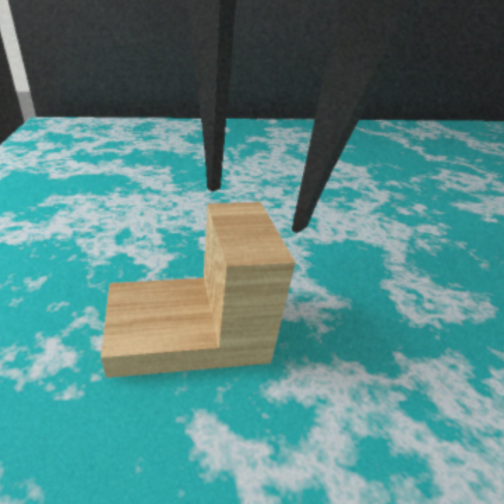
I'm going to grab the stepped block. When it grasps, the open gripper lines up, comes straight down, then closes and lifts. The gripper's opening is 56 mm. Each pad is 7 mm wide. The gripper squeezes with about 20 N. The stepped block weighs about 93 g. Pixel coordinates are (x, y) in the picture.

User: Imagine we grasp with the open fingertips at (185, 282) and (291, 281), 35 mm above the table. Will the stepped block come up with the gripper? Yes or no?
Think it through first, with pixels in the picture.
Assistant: Way in: clear.
The fingers overlap it by 31 mm from their tips.
Width at the pads: 29 mm
Once gripped, the pads press on it about 5° from head-on.
Weight: about 93 g
Center of mass: (212, 296), 14 mm horizontally from the middle of where it's gripped
The pads can hold that.
Answer: Yes
